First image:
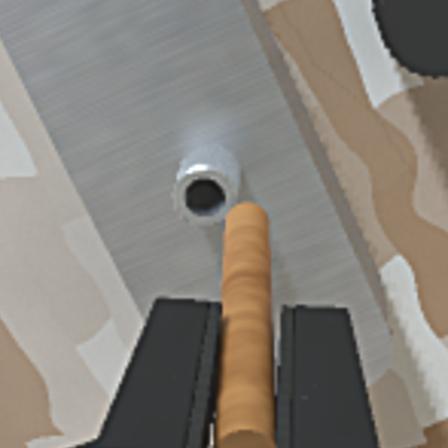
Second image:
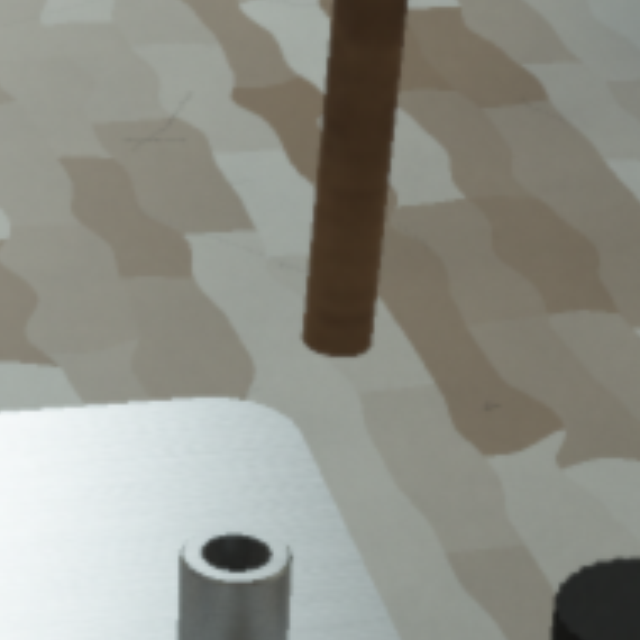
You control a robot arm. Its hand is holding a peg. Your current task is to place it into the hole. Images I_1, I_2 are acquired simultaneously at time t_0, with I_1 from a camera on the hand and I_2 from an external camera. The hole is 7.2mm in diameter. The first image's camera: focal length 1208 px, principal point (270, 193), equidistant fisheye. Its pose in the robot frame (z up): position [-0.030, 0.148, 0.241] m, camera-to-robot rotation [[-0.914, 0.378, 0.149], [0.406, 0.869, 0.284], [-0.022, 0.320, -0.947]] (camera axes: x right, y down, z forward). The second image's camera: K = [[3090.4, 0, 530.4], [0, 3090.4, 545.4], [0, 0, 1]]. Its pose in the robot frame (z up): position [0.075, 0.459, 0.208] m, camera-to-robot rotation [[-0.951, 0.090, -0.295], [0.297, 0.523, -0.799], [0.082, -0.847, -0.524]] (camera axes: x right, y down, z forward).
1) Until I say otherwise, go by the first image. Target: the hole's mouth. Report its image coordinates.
(204, 197)

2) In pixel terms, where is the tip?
(247, 223)

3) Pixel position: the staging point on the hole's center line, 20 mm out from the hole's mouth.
(195, 238)

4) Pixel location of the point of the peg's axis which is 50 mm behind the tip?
(246, 371)

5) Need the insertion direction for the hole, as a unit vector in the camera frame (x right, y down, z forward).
[0.02, -0.32, 0.95]

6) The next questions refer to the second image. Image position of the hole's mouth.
(236, 553)

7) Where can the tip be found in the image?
(336, 340)

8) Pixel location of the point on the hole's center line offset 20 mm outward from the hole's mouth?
(242, 378)

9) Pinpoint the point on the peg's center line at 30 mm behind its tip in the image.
(365, 54)

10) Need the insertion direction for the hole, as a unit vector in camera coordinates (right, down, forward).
[-0.08, 0.85, 0.52]

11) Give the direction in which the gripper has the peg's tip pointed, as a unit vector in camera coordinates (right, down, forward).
[-0.12, 0.84, 0.53]

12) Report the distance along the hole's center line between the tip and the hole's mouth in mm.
23 mm

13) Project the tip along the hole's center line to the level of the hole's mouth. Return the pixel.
(325, 544)

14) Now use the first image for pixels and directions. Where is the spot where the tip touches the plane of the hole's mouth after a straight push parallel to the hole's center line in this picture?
(252, 177)

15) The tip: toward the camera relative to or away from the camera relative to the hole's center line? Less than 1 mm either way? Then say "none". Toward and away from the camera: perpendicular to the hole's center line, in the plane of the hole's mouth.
Toward

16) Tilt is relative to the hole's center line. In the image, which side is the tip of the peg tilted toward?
Left

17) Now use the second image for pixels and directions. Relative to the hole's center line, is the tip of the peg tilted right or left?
Left

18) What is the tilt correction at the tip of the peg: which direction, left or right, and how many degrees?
Right, 2.1°
